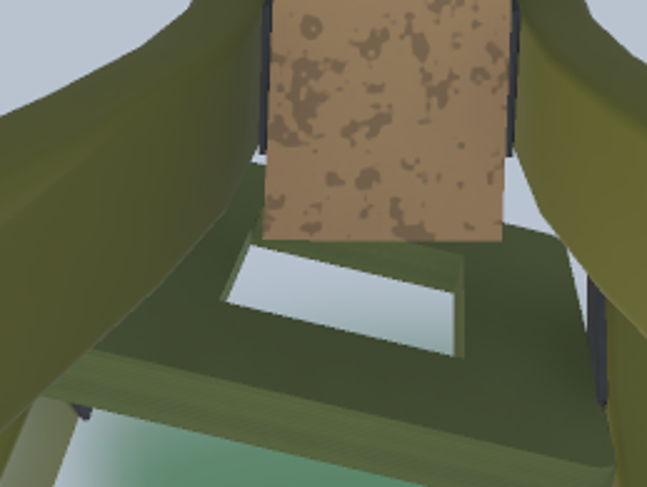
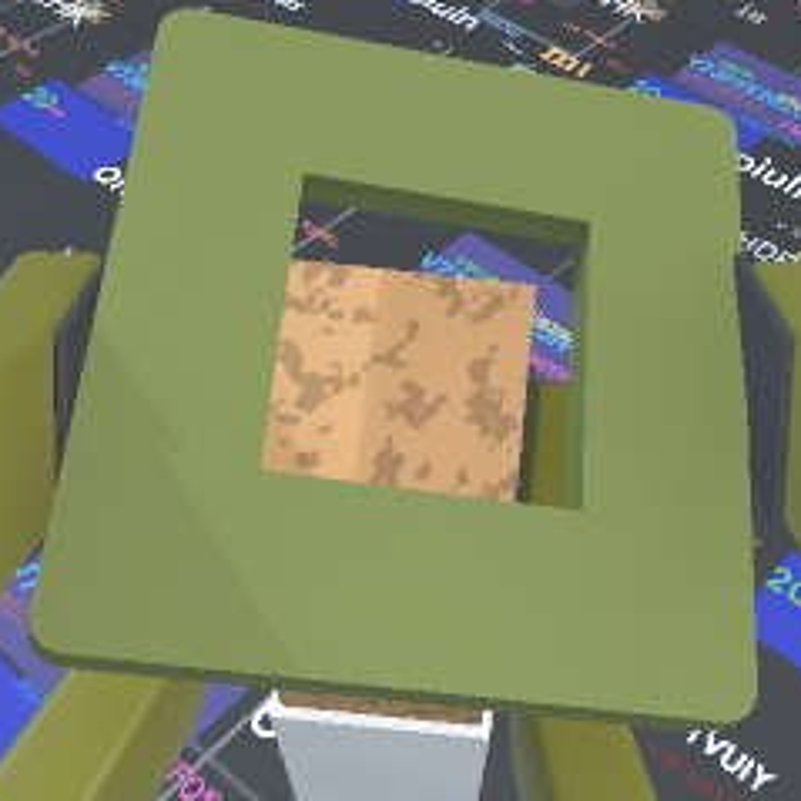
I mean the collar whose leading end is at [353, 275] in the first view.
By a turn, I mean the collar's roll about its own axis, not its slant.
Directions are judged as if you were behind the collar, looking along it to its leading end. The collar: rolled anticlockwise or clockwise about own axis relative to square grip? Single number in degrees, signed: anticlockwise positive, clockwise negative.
-3

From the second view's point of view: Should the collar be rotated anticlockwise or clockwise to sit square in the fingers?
Anticlockwise

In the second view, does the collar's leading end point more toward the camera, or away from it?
Away

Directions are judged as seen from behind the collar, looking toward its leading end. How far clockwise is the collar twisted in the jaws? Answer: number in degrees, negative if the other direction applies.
3

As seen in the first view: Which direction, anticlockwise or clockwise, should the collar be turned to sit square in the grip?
Clockwise
